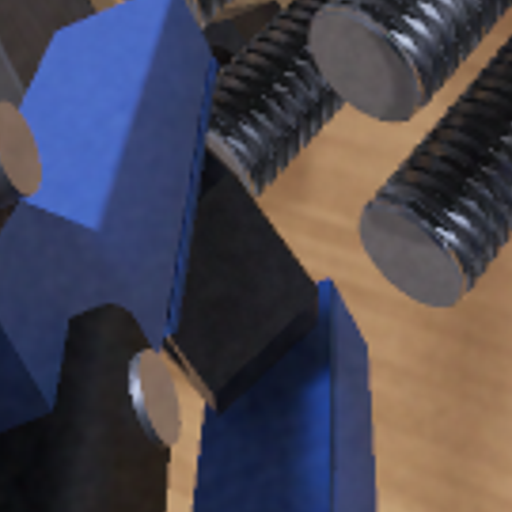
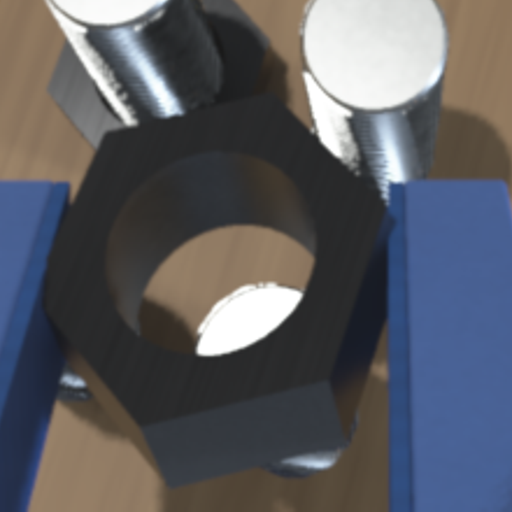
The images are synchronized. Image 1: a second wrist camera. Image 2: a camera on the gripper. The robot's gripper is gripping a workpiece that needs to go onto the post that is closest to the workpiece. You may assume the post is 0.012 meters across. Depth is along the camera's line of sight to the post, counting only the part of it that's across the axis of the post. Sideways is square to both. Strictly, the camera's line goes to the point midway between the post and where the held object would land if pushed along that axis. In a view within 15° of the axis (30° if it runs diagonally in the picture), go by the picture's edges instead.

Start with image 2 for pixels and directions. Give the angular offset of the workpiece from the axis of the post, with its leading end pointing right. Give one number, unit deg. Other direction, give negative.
5
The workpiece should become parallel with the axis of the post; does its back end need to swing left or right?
Right
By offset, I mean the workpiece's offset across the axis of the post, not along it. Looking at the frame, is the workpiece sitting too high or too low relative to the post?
Too high
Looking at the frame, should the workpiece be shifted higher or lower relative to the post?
Lower
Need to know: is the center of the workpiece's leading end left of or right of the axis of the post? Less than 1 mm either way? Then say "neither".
Left
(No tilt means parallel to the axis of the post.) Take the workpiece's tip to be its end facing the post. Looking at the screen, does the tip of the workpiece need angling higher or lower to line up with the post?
Higher
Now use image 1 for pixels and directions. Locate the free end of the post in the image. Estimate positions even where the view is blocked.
[361, 69]
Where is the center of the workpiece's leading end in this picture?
[237, 209]
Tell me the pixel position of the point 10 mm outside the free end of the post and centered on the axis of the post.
[286, 148]
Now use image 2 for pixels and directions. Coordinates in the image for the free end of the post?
[271, 368]
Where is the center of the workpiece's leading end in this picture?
[234, 319]
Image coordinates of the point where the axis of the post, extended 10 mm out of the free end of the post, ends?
[263, 355]
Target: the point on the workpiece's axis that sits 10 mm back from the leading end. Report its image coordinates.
[210, 250]
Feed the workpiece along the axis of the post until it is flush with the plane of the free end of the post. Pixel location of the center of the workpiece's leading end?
[249, 342]
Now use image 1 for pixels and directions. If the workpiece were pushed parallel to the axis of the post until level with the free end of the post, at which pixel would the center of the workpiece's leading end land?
[354, 84]
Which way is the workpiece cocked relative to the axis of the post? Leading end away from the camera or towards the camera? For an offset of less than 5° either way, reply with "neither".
Towards
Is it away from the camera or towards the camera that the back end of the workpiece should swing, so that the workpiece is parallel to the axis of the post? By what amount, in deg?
Towards, 18°
